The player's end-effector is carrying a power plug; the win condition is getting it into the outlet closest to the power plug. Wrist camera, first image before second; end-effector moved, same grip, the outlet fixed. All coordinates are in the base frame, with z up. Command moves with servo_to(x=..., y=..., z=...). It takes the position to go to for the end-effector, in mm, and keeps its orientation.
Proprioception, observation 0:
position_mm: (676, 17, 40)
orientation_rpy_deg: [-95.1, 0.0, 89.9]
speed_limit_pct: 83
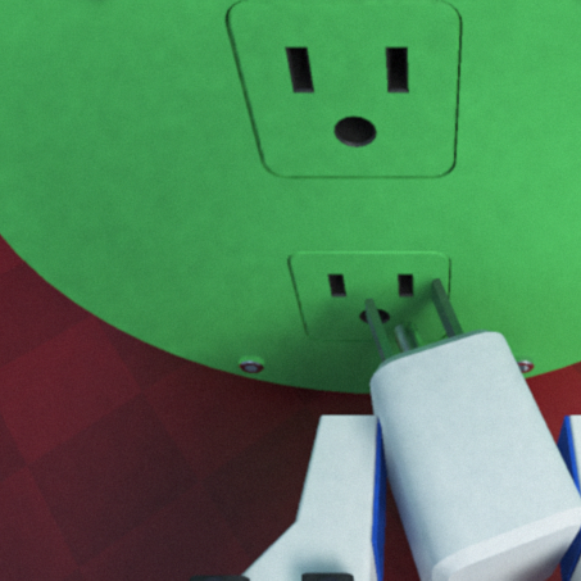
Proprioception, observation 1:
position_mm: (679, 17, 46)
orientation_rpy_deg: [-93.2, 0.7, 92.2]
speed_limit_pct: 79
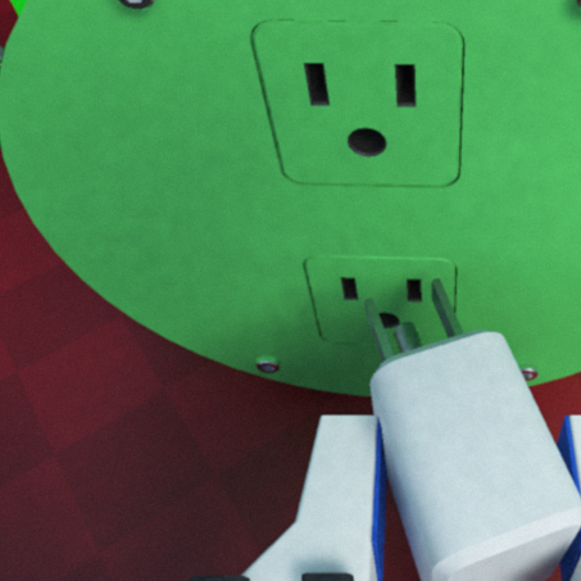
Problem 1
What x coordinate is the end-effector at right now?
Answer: 679

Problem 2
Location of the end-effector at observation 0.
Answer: (676, 17, 40)
